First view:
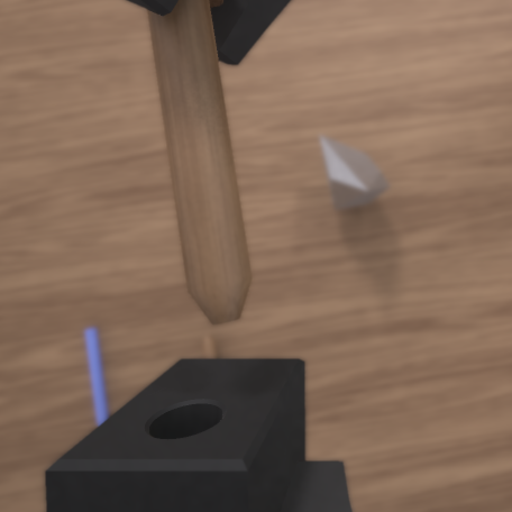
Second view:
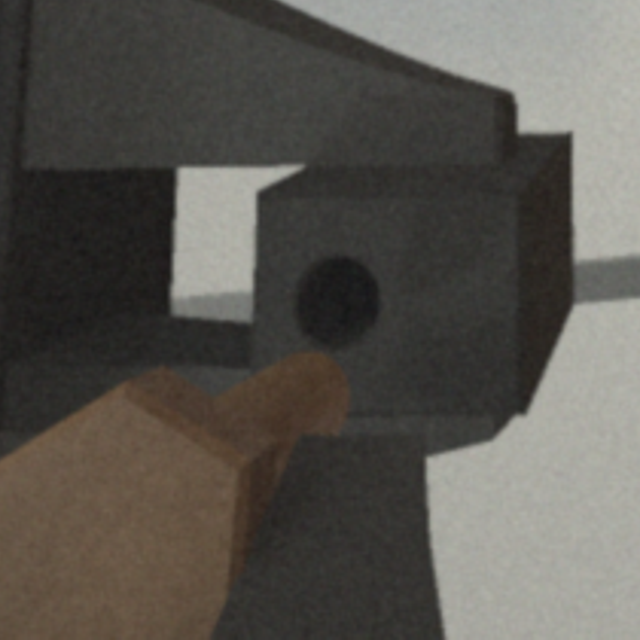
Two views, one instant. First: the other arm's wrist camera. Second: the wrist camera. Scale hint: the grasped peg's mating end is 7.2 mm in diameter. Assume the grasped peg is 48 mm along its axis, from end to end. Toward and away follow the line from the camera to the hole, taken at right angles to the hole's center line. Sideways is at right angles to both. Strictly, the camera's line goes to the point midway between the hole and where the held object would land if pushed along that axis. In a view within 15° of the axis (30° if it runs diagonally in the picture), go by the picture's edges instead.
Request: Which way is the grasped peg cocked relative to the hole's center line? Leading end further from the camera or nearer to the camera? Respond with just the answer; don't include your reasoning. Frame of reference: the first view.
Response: nearer

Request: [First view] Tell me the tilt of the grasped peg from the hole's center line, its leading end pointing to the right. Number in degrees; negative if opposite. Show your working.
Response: Leading end at [226, 321]
30 mm back along its center line: [189, 77]
If it were straight, that would be at [221, 61]
The difference has a component of 32.0 px to the left
At about 9.28 px/mm, that's 32.0 / 9.28 = 3.4 mm
Its tail end leans asin(3.4 / 30) = 7° that way, so its leading end points to the right
Answer: +7

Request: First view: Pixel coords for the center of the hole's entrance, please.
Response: [187, 417]

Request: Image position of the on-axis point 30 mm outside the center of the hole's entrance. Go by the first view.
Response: [180, 154]

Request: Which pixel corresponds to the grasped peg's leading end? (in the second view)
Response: [313, 394]

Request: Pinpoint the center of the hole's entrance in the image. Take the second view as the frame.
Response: [337, 303]

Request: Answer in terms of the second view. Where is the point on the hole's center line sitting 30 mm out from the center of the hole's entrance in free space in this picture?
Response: [192, 434]

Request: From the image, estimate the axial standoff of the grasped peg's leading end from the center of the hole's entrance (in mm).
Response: 10.6

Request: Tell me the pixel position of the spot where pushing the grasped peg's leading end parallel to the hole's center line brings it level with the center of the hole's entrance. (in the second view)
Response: [353, 351]

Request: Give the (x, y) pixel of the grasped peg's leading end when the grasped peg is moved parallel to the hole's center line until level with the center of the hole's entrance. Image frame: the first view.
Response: [228, 410]

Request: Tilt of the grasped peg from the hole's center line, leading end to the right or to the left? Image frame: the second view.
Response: left

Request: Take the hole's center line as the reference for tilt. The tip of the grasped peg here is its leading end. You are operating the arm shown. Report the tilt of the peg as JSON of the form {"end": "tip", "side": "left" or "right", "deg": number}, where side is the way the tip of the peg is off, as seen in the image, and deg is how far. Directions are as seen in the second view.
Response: {"end": "tip", "side": "left", "deg": 7}
